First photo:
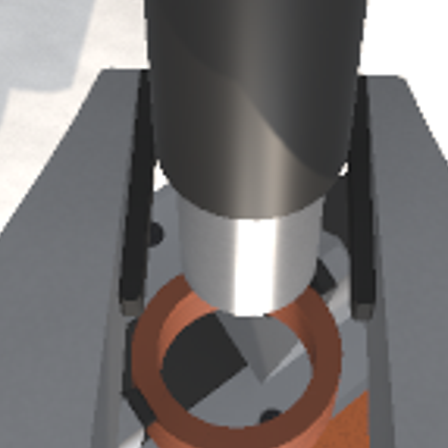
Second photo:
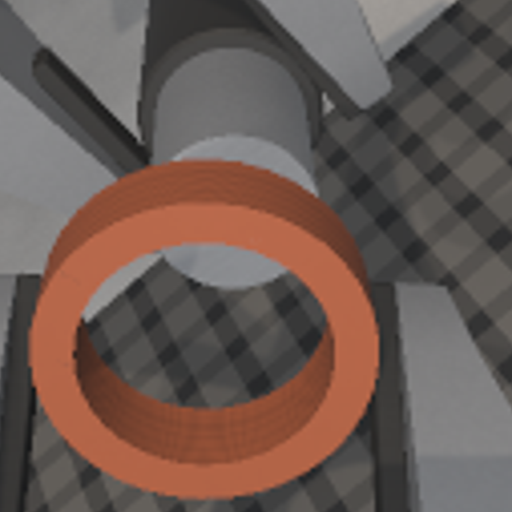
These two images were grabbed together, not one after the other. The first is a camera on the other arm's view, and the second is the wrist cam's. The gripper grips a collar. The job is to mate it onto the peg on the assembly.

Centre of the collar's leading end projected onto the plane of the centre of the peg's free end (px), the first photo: (238, 272)
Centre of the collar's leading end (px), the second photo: (205, 306)
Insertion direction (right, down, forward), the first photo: [0.04, -0.68, -0.73]
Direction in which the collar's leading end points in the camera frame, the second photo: [0.00, -0.44, 0.90]

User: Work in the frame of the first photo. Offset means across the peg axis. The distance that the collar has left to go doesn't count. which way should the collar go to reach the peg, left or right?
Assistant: right
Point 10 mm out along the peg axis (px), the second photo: (235, 259)
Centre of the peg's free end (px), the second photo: (233, 213)
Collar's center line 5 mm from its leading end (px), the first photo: (236, 365)
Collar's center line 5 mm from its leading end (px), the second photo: (204, 335)
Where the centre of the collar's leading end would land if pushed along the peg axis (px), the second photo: (206, 200)

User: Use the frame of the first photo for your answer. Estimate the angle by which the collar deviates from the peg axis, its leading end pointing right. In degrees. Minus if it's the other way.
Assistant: 1
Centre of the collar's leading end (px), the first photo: (237, 349)
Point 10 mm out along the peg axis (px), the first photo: (247, 290)
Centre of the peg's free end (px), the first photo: (248, 252)

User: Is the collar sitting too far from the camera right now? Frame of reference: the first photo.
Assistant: No

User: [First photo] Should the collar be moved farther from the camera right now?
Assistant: Yes
